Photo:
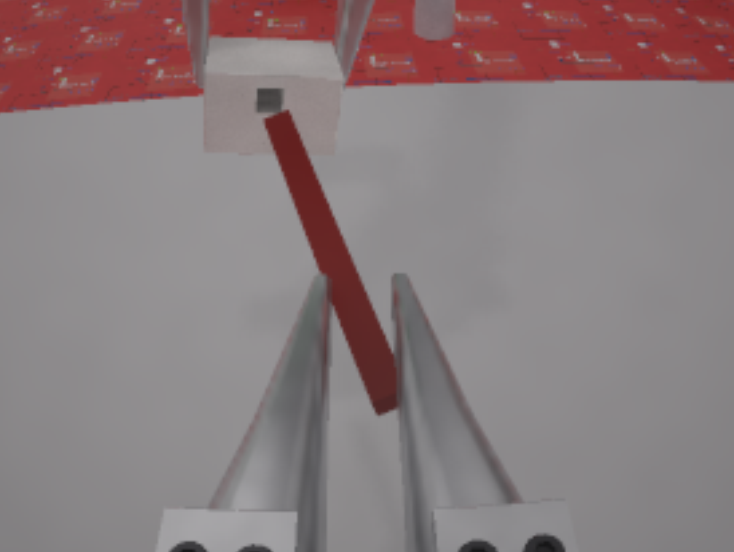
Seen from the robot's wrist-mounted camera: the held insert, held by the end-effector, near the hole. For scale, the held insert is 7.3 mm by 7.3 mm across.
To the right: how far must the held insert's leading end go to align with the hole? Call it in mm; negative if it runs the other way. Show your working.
Tip at (279, 124), hole at (270, 101)
Gap along the axis ≈ 17.2 mm
Pushed straight in, it lands at (276, 97)
Its miss has a component of 6.9 px to the right
Scale that way ≈ 3.45 px/mm
Offset = 6.9 / 3.45 = 2.0 mm
Final answer: -2.0

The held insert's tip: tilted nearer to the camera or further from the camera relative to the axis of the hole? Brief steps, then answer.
Tip at (279, 124)
50 mm back along its center line: (336, 267)
If it were straight, that would be at (291, 232)
The difference has a component of 45.6 px further from the camera
At about 3.79 px/mm, that's 45.6 / 3.79 = 12.0 mm
Its tail end leans asin(12.0 / 50) = 14° that way, so its tip points nearer to the camera
Final answer: Nearer

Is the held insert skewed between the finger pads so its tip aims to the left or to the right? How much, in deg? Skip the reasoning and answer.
Left, 18 deg

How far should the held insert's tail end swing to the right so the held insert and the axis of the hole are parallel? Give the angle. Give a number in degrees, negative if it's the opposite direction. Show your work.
Tip at (279, 124)
50 mm back along its center line: (336, 267)
If it were straight, that would be at (291, 232)
The difference has a component of 42.8 px to the right
At about 4.75 px/mm, that's 42.8 / 4.75 = 9.0 mm
Its tail end leans asin(9.0 / 50) = 10° that way, so its tip points to the left
Final answer: -10

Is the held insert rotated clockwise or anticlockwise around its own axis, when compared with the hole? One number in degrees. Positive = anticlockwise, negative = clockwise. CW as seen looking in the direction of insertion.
22

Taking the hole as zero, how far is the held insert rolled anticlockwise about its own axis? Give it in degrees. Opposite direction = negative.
22

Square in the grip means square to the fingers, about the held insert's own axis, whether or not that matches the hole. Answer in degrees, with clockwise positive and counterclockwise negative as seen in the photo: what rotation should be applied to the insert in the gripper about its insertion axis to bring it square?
+10°

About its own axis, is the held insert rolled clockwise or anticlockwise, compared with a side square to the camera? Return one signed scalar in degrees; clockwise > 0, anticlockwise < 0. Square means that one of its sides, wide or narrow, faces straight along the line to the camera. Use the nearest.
0
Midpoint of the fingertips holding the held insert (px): (360, 291)
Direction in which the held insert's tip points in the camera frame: [-0.33, -0.69, 0.64]
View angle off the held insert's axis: 42 deg
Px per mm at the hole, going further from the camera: 3.1
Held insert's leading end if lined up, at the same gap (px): (272, 127)
